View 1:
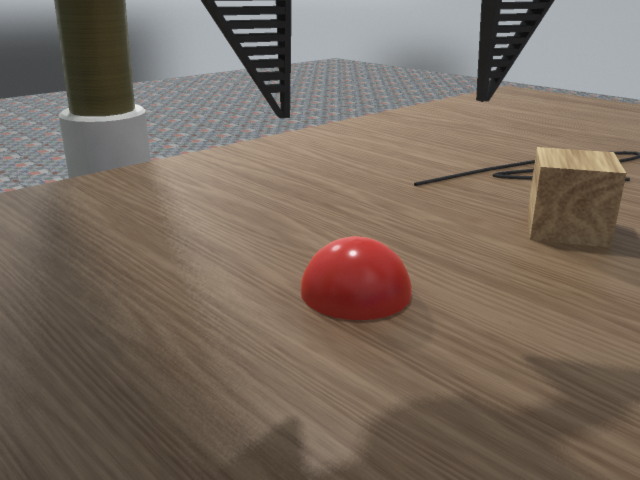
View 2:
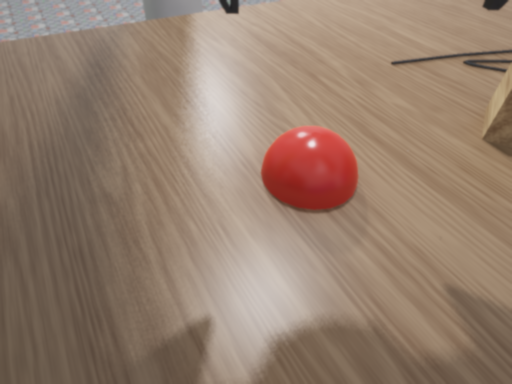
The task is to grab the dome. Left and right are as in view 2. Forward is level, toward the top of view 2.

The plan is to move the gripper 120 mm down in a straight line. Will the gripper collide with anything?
Yes
